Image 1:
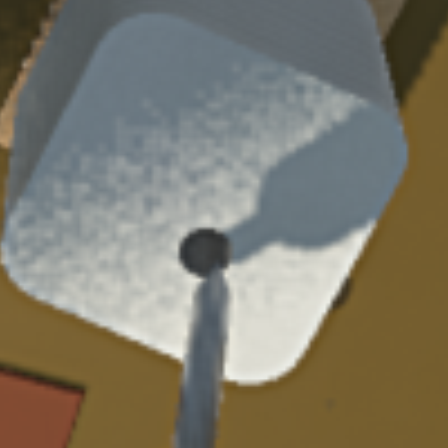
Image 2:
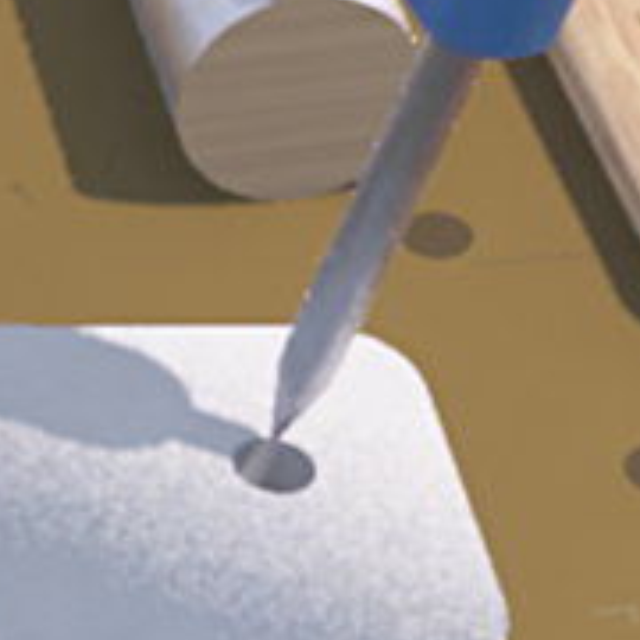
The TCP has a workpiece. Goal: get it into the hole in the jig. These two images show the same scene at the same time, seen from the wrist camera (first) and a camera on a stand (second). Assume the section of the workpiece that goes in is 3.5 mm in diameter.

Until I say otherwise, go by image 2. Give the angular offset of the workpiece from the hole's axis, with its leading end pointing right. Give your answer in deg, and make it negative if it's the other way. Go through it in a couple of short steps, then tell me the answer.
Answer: Leading end at (274,436)
30 mm back along its center line: (466,26)
If it were straight, that would be at (373,4)
The difference has a component of 95.7 px right
At about 18.83 px/mm, that's 95.7 / 18.83 = 5.1 mm
Its tail end leans asin(5.1 / 30) = 10° that way, so its leading end points left
Answer: -10
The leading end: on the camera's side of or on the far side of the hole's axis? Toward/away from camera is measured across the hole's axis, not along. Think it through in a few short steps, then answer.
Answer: Image 2: leading end at (274,436), hole at (274,465)
Image 1: leading end at (217,264), hole at (205,252)
Let g be the gap along the axis, d the offset away from image 2's camera, and s the offset to the right in image 2
s ≈ -0.4 mm
In image 2 it looks 1.6 mm out along the axis: 0.78 g + 0.63 d = 1.6
In image 1 it looks 1.0 mm across the axis (right is positive): 0.64 d - 0.76 s = 1.0
Solving: g = 1.2 mm, d = 1.1 mm
Answer: far side
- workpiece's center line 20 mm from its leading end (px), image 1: (198,406)
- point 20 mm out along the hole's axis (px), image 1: (212,366)
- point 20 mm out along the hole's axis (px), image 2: (338,185)
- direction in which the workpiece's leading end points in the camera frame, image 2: [-0.33, 0.76, 0.56]
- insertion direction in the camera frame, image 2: [-0.16, 0.80, 0.58]
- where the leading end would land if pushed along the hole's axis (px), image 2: (270,453)
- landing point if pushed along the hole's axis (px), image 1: (216,257)
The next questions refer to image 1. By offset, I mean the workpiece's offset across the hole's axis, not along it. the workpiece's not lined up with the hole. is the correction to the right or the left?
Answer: to the left
